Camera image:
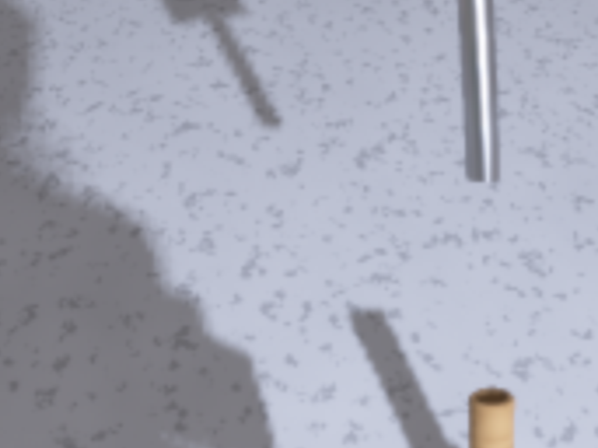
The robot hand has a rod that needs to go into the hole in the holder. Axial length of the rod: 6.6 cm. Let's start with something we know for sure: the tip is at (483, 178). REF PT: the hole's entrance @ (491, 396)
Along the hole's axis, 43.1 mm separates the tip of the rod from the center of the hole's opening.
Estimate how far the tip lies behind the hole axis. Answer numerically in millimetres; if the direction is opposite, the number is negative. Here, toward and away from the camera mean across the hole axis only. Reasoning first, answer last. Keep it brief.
Tip at (483, 178), hole at (491, 396)
Gap along the axis ≈ 43.1 mm
Pushed straight in, it lands at (487, 391)
Its miss has a component of 5.5 px away from the viewer
Scale that way ≈ 2.21 px/mm
Offset = 5.5 / 2.21 = 2.5 mm
So: 2.5
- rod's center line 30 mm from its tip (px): (476, 15)
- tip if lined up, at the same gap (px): (488, 181)
